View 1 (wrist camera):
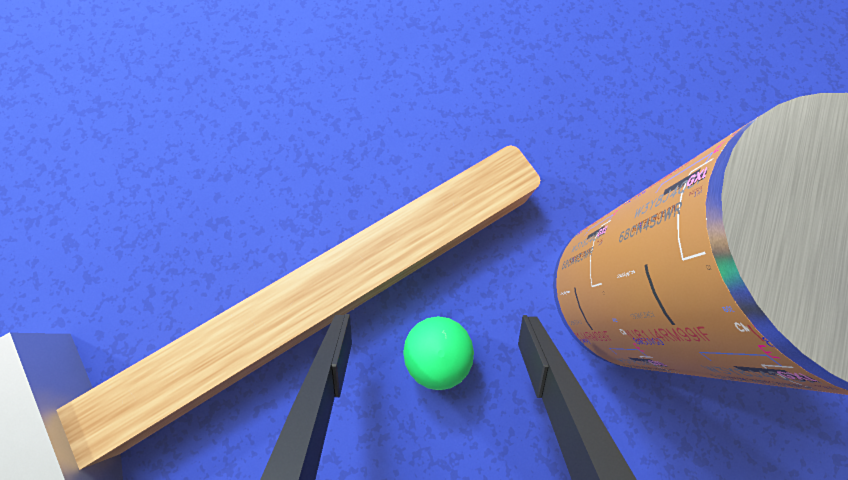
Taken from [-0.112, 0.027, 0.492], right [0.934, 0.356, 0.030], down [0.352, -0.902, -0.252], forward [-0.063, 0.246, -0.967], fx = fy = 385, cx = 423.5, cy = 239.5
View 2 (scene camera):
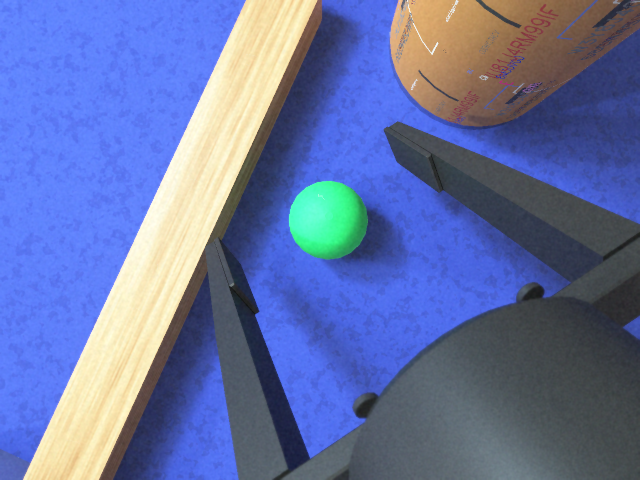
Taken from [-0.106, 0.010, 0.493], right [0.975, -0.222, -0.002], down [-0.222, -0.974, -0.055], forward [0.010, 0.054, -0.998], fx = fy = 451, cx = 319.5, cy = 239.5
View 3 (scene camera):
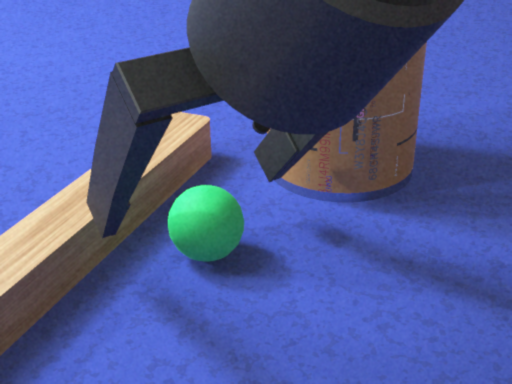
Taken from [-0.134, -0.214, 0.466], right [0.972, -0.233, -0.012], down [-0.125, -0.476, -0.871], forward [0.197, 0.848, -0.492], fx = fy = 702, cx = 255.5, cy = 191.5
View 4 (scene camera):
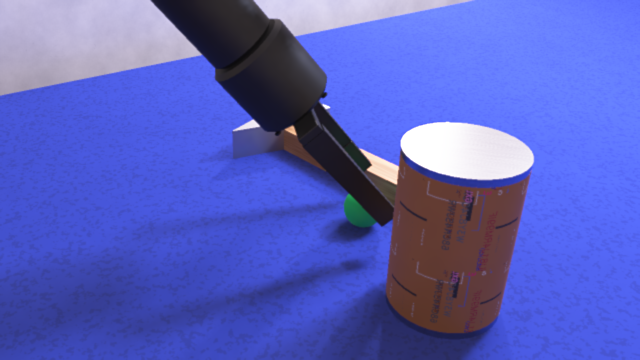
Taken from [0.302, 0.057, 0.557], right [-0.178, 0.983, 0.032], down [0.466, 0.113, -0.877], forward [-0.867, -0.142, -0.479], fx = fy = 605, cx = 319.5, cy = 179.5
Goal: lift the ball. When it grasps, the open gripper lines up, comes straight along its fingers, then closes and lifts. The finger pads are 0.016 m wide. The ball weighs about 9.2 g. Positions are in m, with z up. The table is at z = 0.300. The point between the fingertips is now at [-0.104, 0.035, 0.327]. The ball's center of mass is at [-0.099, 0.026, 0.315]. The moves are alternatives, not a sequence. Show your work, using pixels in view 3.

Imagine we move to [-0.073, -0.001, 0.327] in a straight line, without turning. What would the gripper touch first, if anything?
Path of the gripper's tip: [188, 190] to [286, 226]
Height above the table: 0.027 m to 0.027 m
Nothing is in the way.
Answer: Nothing

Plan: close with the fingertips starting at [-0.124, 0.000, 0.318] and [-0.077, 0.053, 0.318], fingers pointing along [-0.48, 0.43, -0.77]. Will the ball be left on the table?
Open fingertips: [151, 263] and [244, 180]
Their height above the table: 0.018 m
Way in: clear.
The fingers overlap it by 0.014 m from their tips.
Width at the pads: 0.030 m
Once gripped, the pads press on it head-on.
Weight: about 9.2 g
Center of mass: [206, 223]
The pads can hold that.
Answer: No

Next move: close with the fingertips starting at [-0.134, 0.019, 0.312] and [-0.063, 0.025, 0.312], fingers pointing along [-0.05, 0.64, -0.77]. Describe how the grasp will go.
Open fingertips: [122, 251] and [292, 219]
Their height above the table: 0.012 m
Way in: clear.
The fingers overlap it by 0.015 m from their tips.
Width at the pads: 0.030 m
Once gripped, the pads press on it about 5° from head-on.
Weight: about 9.2 g
Center of mass: [206, 223]
The pads can hold that.
Answer: It's held firmly, and lifts cleanly.

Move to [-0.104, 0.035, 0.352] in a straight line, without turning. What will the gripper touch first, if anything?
Path of the gripper's tip: [188, 190] to [184, 133]
Height above the table: 0.027 m to 0.052 m
Nothing is in the way.
Answer: Nothing
